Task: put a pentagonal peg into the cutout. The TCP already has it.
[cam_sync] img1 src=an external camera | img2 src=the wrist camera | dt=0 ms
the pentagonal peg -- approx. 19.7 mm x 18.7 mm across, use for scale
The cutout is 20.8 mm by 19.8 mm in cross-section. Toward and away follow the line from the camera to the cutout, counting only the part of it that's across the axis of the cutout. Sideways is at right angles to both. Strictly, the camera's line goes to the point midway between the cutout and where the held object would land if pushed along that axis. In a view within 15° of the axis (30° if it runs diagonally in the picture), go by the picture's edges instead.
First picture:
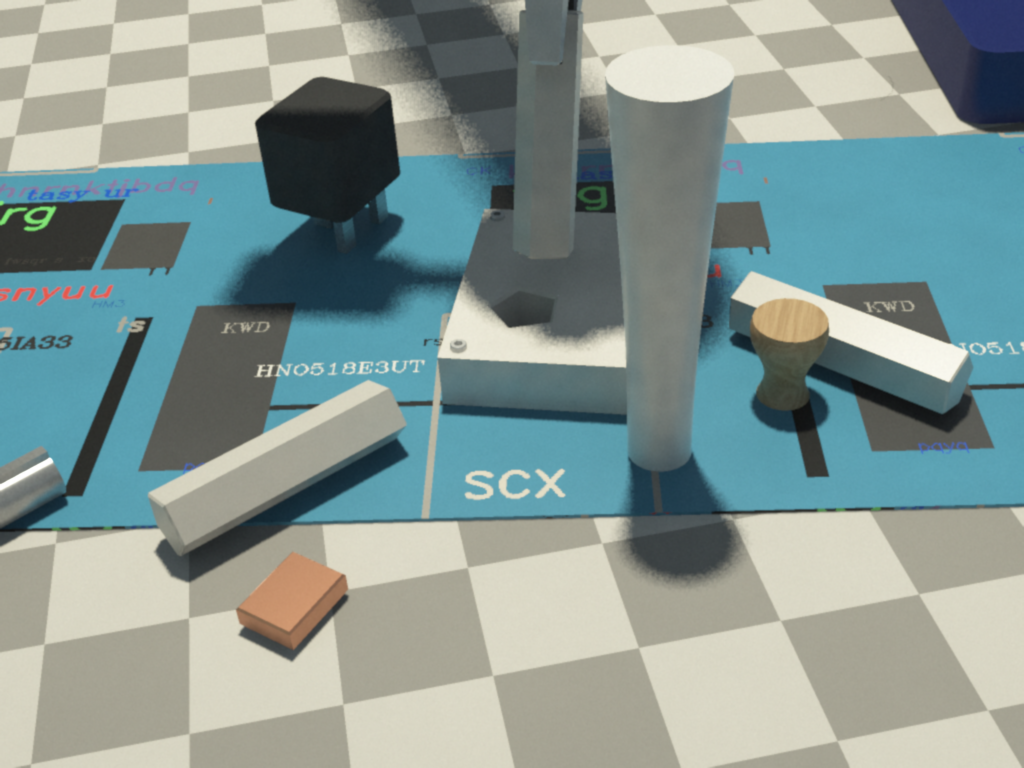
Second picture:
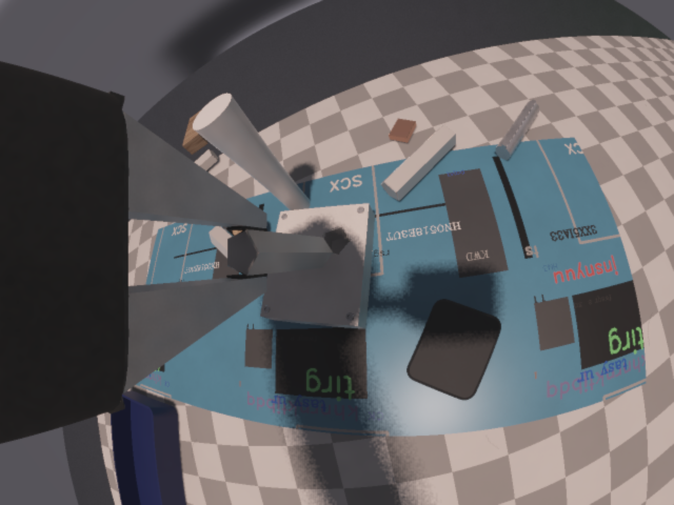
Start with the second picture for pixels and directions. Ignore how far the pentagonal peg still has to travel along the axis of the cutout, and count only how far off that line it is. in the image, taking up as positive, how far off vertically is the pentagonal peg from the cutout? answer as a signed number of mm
-13.5 mm

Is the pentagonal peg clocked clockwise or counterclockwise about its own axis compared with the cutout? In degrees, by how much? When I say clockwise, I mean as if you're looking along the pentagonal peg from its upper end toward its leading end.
clockwise, 1°

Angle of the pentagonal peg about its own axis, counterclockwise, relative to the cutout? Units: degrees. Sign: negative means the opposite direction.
-1

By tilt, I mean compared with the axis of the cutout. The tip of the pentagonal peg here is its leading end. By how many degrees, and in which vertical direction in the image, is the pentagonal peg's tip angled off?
16° up

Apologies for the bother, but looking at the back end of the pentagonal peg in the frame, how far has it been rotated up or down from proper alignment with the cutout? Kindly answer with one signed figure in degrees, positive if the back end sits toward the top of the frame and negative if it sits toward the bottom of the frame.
-16°
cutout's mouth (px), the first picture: [524, 307]
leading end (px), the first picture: [544, 253]
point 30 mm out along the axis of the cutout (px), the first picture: [520, 226]
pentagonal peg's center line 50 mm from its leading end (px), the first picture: [550, 92]
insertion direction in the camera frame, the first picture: [0.05, 0.77, 0.63]
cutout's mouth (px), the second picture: [334, 240]
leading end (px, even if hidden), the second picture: [318, 252]
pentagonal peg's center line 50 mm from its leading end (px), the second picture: [273, 252]
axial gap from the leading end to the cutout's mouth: 0.0117 m
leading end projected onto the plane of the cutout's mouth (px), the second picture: [325, 258]
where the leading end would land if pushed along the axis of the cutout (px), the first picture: [545, 283]
